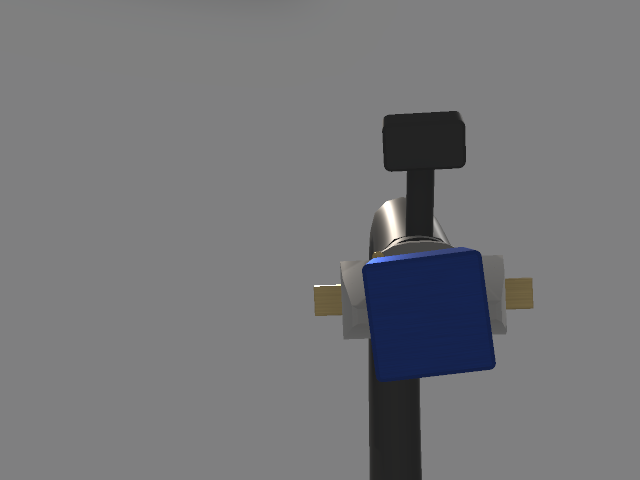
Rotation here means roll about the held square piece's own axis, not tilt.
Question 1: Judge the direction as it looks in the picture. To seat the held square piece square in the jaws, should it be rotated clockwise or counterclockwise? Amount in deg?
Clockwise, 5°
